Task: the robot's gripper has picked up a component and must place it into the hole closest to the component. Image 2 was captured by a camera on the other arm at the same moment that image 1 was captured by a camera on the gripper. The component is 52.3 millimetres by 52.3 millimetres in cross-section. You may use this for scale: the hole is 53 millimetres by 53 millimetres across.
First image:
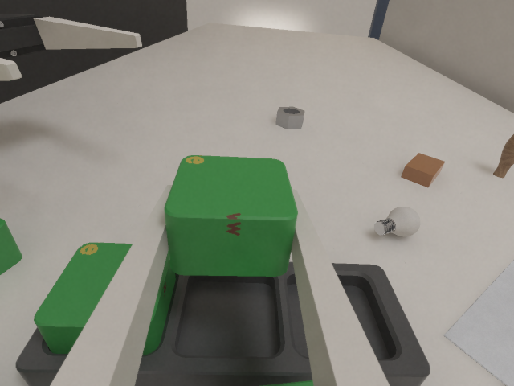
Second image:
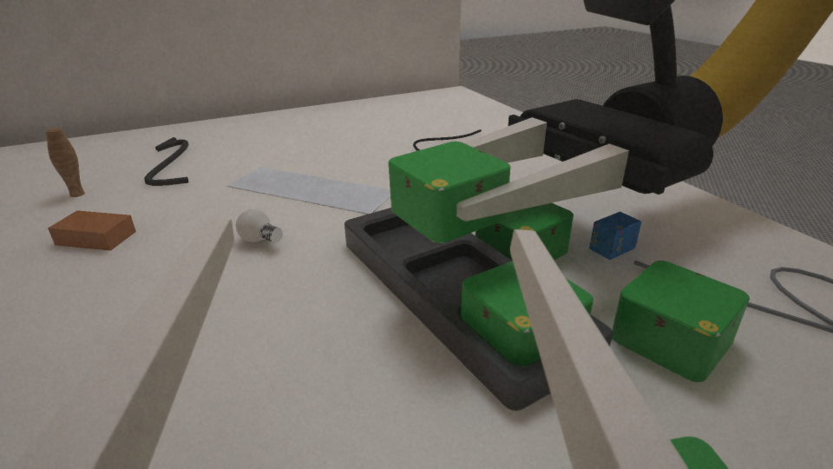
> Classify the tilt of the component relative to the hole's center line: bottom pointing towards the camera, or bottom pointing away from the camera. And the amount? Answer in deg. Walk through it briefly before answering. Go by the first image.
If it were straight, the component would be seen about 48° from end-on
It's seen about 49° from end-on
Its rear end leans 49 - 48 = 1° away from the camera, so its bottom points towards the camera
Answer: 1° towards
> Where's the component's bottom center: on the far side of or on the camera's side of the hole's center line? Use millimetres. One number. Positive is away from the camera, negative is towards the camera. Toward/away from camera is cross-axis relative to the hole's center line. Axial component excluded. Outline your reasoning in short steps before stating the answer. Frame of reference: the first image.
The first image: bottom at [231, 237], hole at [230, 306]
The second image: bottom at [448, 213], hole at [458, 268]
Let g be the gap along the axis, d the offset away from the first image's camera, and s the offset to the right in the first image
s ≈ -1.0 mm
In the first image it looks 32.5 mm out along the axis: 0.58 g + 0.81 d = 32.5
In the second image it looks 31.7 mm out along the axis: 0.83 g - 0.34 d + 0.43 s = 31.7
Solving: g = 42.6 mm, d = 9.6 mm
Answer: 9.6
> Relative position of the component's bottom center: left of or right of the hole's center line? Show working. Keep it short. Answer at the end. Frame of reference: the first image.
Bottom at [231, 237], hole at [230, 306]
Gap along the axis ≈ 42.4 mm
Pushed straight in, it lands at [229, 291]
Its miss has a component of 1.7 px left
Scale that way ≈ 1.77 px/mm
Offset = 1.7 / 1.77 = 1.0 mm
Answer: left
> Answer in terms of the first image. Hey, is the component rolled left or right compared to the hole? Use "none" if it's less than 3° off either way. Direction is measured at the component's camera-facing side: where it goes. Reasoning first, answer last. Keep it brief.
Across its bottom, its midline runs from [180, 235] to [280, 238]
Matched to the hole, that would run from [180, 235] to [281, 239]
So it's rolled about 1° right
Answer: none
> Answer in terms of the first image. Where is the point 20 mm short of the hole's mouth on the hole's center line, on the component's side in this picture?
[231, 282]
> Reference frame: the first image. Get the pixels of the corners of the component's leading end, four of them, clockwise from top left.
[187, 206], [275, 209], [287, 276], [170, 274]
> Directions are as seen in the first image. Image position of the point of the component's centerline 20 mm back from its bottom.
[232, 204]
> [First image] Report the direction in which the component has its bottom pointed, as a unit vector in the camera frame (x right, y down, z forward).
[-0.07, 0.84, 0.53]
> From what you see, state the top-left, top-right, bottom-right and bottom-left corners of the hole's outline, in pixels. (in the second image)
[401, 261], [466, 239], [518, 275], [448, 303]
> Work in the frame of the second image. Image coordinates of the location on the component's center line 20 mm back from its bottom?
[448, 182]
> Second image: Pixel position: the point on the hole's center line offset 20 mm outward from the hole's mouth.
[459, 241]
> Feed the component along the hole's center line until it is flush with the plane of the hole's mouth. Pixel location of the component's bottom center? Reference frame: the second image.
[446, 273]
